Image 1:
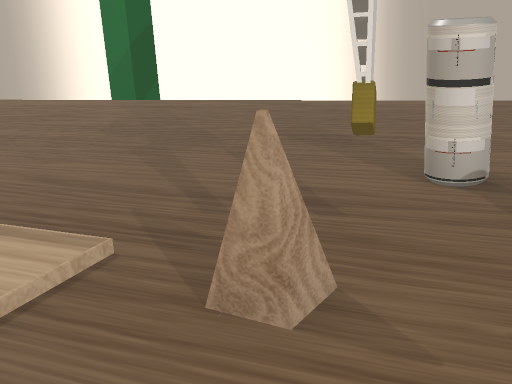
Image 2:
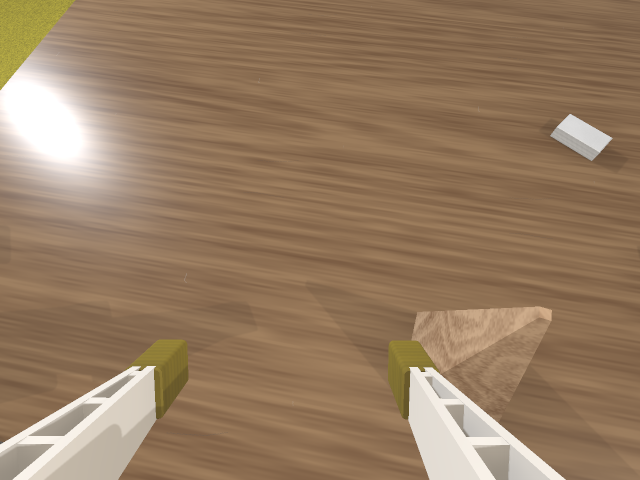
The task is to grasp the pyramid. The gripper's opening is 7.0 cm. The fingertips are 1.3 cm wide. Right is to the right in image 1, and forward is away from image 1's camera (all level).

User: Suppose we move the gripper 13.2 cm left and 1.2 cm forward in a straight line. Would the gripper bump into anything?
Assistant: Yes.
